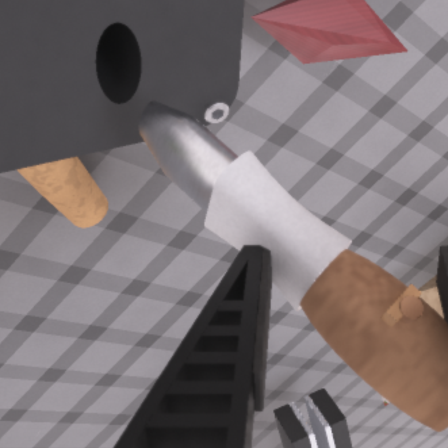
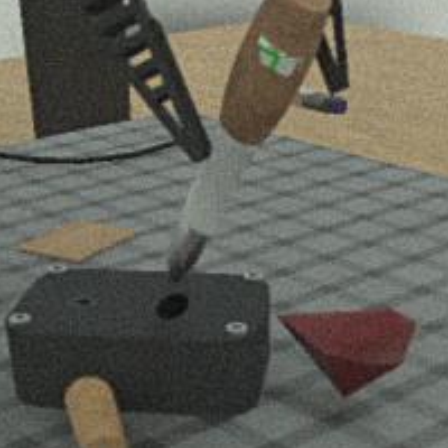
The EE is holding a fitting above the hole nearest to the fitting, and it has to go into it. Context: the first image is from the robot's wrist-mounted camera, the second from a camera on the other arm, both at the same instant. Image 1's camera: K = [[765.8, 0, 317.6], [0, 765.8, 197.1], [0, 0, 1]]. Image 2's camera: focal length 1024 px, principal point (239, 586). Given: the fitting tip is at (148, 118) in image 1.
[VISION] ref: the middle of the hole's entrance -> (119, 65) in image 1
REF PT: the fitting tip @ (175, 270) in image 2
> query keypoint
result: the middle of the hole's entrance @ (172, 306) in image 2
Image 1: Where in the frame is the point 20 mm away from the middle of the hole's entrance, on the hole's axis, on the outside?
(150, 133)
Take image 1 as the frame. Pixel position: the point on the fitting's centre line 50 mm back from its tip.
(345, 297)
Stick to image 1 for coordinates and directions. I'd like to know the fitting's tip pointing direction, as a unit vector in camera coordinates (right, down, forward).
[-0.74, -0.65, 0.17]
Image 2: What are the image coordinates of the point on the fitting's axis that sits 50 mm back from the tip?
(252, 104)
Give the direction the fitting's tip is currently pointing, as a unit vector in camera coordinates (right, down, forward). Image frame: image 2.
[-0.40, 0.54, 0.74]
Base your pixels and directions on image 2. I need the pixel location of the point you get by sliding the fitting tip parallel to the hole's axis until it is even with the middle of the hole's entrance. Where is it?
(177, 312)
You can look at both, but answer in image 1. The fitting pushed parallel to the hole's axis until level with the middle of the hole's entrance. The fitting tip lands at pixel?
(130, 81)
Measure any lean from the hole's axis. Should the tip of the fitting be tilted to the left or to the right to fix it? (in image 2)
The tip should be tilted to the right.
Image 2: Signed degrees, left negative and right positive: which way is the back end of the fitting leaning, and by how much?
+23°
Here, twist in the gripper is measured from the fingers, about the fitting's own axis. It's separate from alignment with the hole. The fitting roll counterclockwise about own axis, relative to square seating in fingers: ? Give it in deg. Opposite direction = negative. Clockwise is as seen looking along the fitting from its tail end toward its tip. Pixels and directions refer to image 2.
-20
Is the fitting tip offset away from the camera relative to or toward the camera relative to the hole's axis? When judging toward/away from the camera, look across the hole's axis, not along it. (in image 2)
Toward
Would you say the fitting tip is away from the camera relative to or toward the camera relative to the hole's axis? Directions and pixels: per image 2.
Toward
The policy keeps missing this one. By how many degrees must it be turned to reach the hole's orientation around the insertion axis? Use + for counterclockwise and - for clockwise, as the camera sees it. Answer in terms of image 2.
-2°
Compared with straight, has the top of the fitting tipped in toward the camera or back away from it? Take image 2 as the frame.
It has tipped 19 degrees in toward the camera.
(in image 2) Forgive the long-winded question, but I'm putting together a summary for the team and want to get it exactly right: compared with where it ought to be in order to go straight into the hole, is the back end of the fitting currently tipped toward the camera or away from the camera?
Toward
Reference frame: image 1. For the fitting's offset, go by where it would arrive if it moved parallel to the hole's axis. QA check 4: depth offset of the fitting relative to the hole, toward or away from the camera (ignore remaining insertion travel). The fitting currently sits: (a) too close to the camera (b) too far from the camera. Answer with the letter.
b
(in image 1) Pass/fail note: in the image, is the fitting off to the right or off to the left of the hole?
Off to the right
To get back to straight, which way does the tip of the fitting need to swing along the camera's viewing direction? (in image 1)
Away from the camera
